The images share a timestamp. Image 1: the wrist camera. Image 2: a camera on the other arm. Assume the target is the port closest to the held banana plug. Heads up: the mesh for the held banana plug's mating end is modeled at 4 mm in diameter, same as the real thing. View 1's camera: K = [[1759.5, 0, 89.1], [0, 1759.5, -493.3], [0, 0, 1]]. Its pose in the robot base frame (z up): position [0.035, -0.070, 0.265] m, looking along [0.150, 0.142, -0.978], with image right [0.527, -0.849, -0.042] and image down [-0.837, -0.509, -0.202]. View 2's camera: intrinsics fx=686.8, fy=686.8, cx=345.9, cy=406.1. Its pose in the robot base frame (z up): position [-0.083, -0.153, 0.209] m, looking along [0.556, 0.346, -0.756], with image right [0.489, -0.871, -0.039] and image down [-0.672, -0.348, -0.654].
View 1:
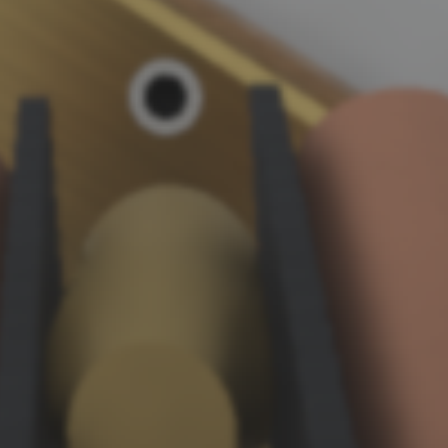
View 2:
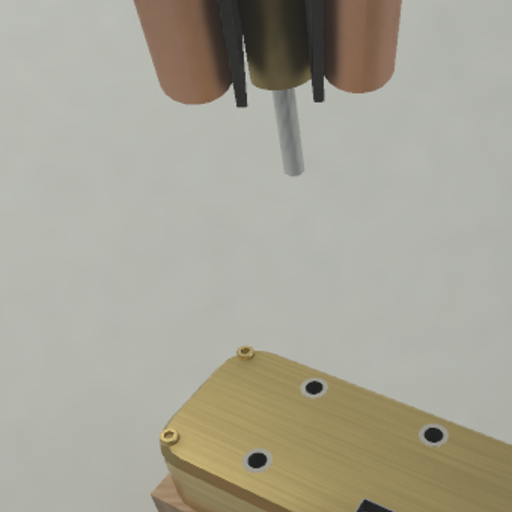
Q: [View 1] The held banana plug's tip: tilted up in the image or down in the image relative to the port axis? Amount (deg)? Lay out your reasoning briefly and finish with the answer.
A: Tip at [177, 228]
30 mm back along its center line: [164, 333]
If it were straight, that would be at [182, 346]
The difference has a component of 12.6 px up in the image
At about 21.23 px/mm, that's 12.6 / 21.23 = 0.6 mm
Its tail end leans asin(0.6 / 30) = 1° that way, so its tip points down in the image
Final answer: Down, 1°
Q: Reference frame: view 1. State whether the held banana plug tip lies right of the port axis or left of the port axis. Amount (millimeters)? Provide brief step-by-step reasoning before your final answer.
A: Tip at [177, 228], port at [165, 96]
Gap along the axis ≈ 61.7 mm
Pushed straight in, it lands at [173, 107]
Its miss has a component of 8.1 px right
Scale that way ≈ 9.85 px/mm
Offset = 8.1 / 9.85 = 0.8 mm
Final answer: Right, 0.8 mm
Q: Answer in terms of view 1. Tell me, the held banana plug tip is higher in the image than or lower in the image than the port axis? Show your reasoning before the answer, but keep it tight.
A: Tip at [177, 228], port at [165, 96]
Gap along the axis ≈ 61.7 mm
Pushed straight in, it lands at [173, 107]
Its miss has a component of 10.9 px down in the image
Scale that way ≈ 10.31 px/mm
Offset = 10.9 / 10.31 = 1.1 mm
Final answer: Lower
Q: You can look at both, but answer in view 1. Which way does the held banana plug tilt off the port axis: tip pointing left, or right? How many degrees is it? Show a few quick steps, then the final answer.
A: Tip at [177, 228]
30 mm back along its center line: [164, 333]
If it were straight, that would be at [182, 346]
The difference has a component of 17.6 px left
At about 19.77 px/mm, that's 17.6 / 19.77 = 0.9 mm
Its tail end leans asin(0.9 / 30) = 2° that way, so its tip points right
Final answer: Right, 2°
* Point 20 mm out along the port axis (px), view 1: [165, 124]
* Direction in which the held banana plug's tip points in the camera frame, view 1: [0.07, 0.22, 0.97]
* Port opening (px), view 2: [314, 387]
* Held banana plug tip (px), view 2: [294, 173]
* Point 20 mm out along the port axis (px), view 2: [308, 331]
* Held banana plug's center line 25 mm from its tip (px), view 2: [275, 32]
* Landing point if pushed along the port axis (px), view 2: [317, 390]
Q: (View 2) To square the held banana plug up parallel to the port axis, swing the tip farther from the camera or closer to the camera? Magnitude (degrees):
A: Farther, 1°
